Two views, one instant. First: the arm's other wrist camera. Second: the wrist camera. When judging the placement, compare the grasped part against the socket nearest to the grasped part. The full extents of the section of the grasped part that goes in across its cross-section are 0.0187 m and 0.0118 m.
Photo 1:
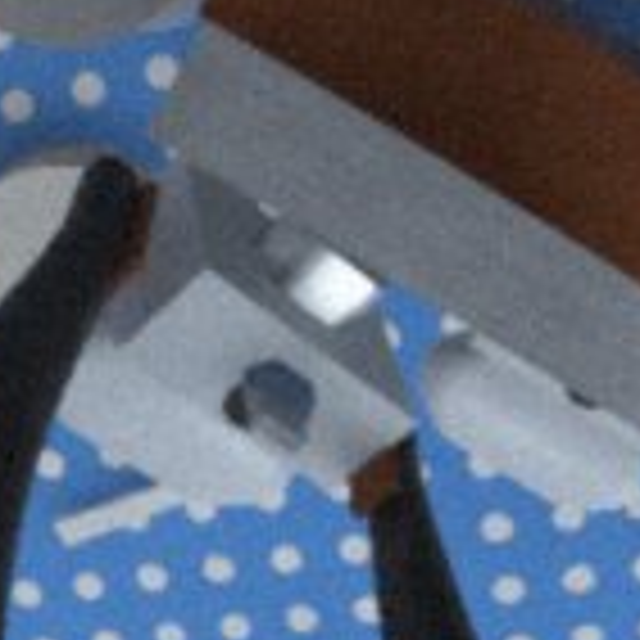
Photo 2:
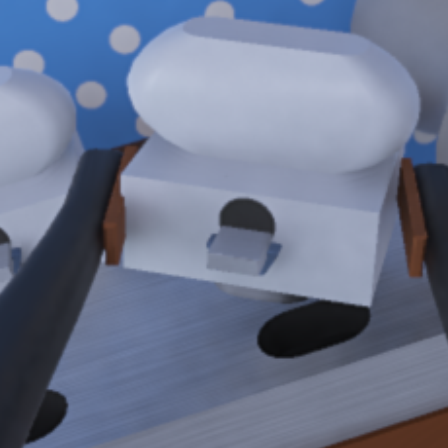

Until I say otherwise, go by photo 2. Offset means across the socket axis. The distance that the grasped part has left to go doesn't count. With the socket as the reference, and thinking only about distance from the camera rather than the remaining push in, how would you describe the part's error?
Further from the camera than the target

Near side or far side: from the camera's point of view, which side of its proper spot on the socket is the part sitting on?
Far side

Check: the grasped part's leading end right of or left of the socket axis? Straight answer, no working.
Left

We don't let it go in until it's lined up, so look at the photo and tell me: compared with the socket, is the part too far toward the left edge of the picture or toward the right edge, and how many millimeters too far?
Toward the left edge, 6 mm

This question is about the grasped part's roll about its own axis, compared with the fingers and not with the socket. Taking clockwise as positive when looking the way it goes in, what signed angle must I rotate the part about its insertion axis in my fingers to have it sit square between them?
-13°

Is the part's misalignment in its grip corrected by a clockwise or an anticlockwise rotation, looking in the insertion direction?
Anticlockwise

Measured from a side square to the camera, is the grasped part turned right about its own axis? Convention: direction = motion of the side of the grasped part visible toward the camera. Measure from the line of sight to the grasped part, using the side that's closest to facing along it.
No

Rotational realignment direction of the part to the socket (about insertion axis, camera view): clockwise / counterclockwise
counterclockwise

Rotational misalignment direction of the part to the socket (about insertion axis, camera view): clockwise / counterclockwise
clockwise

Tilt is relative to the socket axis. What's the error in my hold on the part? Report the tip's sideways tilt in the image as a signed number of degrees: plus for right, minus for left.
-16°
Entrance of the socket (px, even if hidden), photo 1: (322,209)
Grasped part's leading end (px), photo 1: (345,244)
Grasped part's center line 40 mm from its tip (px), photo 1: (142,424)
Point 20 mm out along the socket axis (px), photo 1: (244,336)
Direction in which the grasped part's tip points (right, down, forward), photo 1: [0.72, -0.60, -0.35]
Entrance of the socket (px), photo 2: (313,326)
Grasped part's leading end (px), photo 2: (265,282)
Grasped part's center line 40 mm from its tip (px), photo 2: (274,60)
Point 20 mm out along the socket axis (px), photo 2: (287,230)
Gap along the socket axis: 5 mm
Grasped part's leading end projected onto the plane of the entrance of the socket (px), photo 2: (272,304)
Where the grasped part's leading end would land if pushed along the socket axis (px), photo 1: (364,214)
